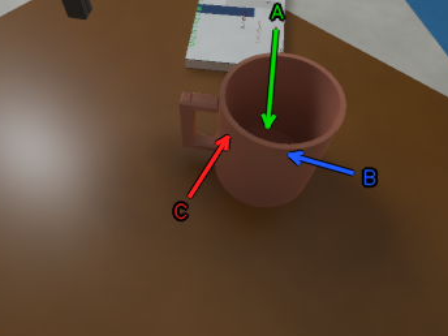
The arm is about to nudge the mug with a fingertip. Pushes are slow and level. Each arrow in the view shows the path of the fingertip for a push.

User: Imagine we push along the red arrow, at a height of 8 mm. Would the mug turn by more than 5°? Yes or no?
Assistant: Yes
